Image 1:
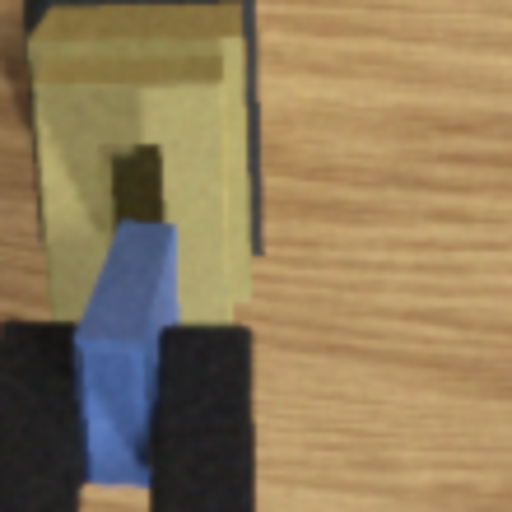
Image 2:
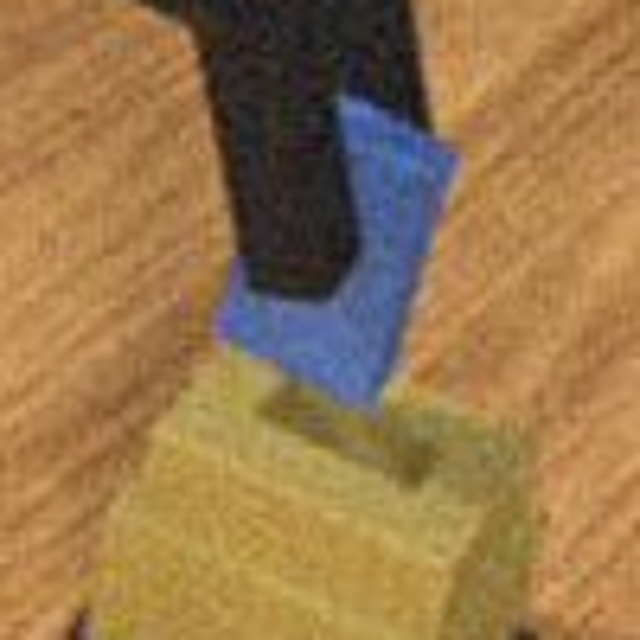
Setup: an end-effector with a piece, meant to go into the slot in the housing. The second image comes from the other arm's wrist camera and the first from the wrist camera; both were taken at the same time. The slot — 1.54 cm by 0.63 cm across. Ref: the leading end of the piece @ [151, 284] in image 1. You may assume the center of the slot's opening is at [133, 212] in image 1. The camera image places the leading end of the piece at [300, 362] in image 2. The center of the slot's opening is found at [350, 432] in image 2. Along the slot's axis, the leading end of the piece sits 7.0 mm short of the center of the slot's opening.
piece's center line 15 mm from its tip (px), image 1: [129, 357]
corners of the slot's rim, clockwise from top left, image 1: [98, 143], [161, 143], [168, 277], [107, 277]
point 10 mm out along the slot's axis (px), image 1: [124, 253]
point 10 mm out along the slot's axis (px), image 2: [370, 347]
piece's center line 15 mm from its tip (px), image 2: [337, 224]
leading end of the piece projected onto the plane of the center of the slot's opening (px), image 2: [287, 421]
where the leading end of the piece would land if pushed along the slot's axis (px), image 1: [156, 255]
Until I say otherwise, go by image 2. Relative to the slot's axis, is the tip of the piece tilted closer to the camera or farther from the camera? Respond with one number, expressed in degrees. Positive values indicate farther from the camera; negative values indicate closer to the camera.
-2.6
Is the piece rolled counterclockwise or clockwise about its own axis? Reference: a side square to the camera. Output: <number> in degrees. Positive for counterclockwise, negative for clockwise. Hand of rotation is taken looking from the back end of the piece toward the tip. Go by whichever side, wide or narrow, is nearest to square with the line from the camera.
-17.7
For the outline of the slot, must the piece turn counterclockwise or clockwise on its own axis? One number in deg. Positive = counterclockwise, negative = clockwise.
1.1
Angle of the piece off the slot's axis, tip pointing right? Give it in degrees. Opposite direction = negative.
-1.6
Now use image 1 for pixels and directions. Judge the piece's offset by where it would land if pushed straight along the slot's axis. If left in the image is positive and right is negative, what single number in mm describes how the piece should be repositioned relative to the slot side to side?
+3.1 mm
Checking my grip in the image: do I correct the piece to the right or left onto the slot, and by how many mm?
Left, 3.1 mm
